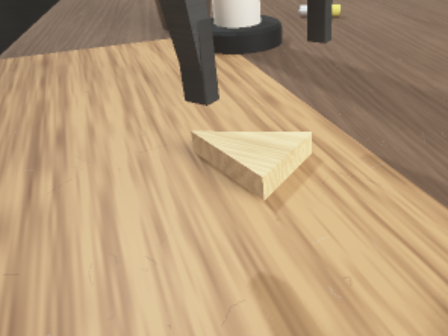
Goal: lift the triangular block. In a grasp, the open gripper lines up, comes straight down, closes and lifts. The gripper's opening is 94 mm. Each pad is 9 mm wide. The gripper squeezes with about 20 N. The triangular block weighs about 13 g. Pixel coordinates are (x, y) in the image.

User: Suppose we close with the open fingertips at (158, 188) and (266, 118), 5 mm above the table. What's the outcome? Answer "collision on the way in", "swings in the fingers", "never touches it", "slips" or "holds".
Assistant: holds
